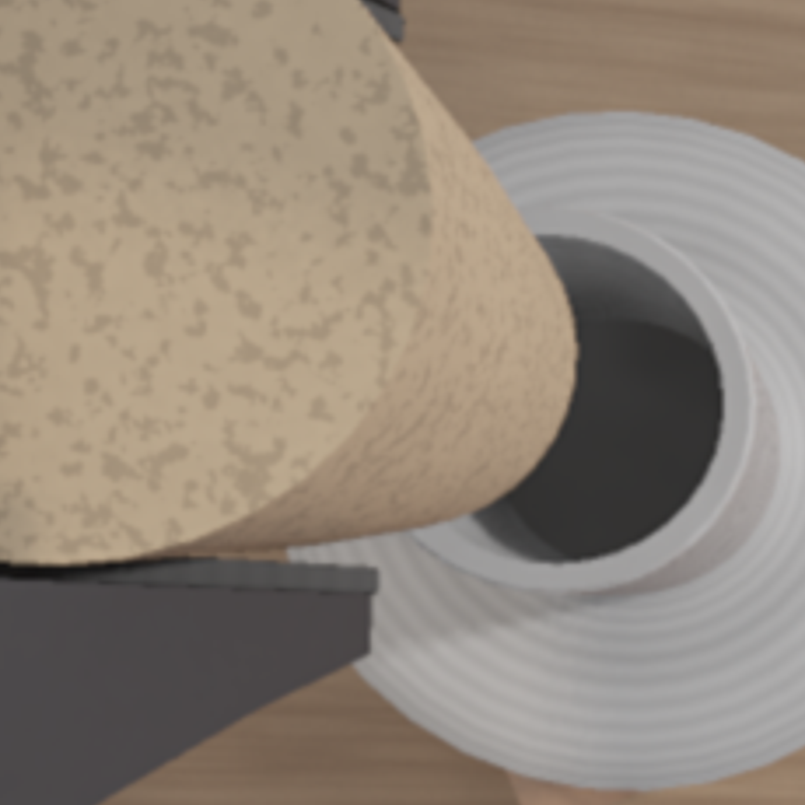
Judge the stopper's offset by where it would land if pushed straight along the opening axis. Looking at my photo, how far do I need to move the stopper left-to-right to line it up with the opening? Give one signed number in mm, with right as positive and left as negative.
+5.6 mm

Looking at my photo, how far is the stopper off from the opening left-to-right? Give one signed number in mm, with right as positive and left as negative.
-5.6 mm

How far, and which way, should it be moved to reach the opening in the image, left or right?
5.6 mm right
